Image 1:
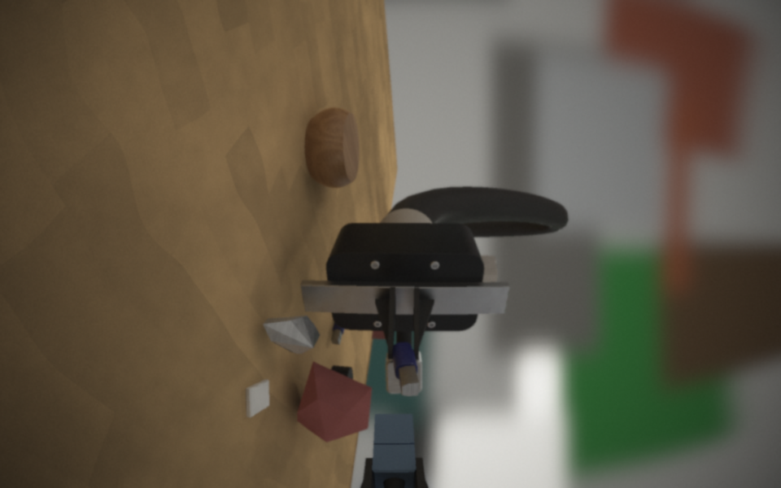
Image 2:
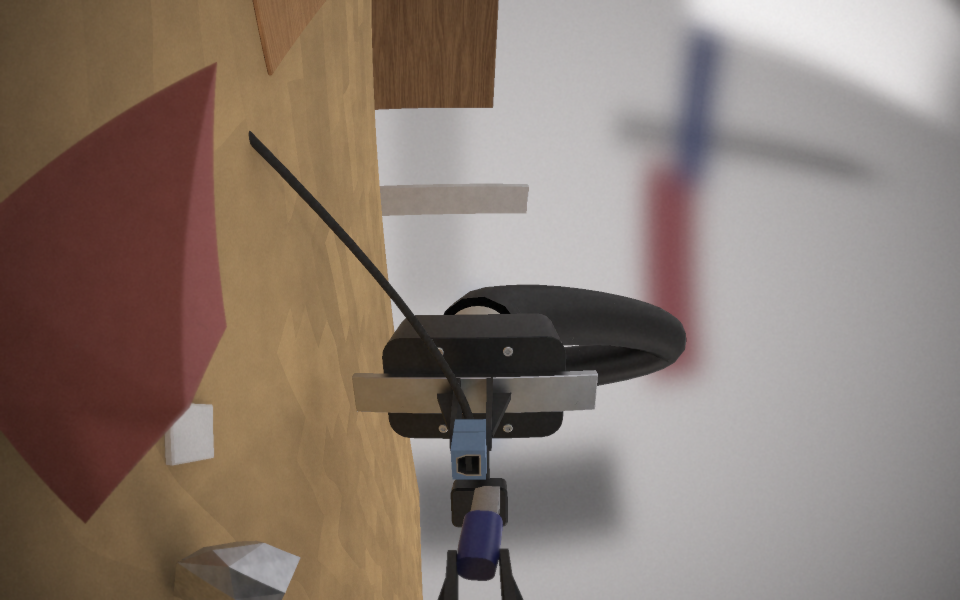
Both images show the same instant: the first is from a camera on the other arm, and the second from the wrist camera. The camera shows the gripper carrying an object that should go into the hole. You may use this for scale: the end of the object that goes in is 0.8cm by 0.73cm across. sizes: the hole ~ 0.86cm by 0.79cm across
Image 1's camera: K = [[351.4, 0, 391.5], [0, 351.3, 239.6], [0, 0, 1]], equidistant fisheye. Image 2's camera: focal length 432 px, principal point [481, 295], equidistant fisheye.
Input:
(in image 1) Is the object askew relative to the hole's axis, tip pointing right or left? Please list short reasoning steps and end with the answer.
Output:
Tip at [410, 390]
20 mm back along its center line: [404, 361]
If it were straight, that would be at [408, 361]
The difference has a component of 4.0 px left
At about 2.11 px/mm, that's 4.0 / 2.11 = 1.9 mm
Its tail end leans asin(1.9 / 20) = 5° that way, so its tip points right
So: Right

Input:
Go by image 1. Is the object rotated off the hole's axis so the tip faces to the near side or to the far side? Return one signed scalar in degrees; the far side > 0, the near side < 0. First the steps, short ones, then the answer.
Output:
Tip at [410, 390]
20 mm back along its center line: [404, 361]
If it were straight, that would be at [408, 361]
The difference has a component of 0.8 px to the near side
At about 1.62 px/mm, that's 0.8 / 1.62 = 0.5 mm
Its tail end leans asin(0.5 / 20) = 1° that way, so its tip points to the far side
So: 1

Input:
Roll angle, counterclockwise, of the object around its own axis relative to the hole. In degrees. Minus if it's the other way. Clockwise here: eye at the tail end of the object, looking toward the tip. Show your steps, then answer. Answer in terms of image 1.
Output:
Across its tip, its midline runs from [401, 390] to [418, 389]
Matched to the hole, that would run from [401, 390] to [418, 389]
So it's rolled about 0°
So: 0

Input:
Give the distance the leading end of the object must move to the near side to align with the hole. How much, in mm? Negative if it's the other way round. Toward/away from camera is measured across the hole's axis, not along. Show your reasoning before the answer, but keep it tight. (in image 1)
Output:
Tip at [410, 390], hole at [393, 426]
Gap along the axis ≈ 29.5 mm
Pushed straight in, it lands at [413, 442]
Its miss has a component of 16.6 px to the far side
Scale that way ≈ 1.72 px/mm
Offset = 16.6 / 1.72 = 9.7 mm
So: 9.7
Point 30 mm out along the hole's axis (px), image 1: [393, 373]
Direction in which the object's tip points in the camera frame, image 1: [0.10, 0.33, -0.94]
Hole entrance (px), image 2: [468, 465]
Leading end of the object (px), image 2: [487, 495]
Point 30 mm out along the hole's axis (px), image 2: [464, 519]
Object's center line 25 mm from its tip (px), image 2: [477, 556]
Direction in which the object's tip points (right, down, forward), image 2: [0.11, -0.24, 0.97]
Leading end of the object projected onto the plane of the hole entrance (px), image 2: [487, 443]

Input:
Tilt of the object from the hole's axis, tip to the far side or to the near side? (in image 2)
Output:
Near side

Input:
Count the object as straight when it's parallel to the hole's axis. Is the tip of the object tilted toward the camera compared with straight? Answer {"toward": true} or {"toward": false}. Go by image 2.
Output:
{"toward": true}
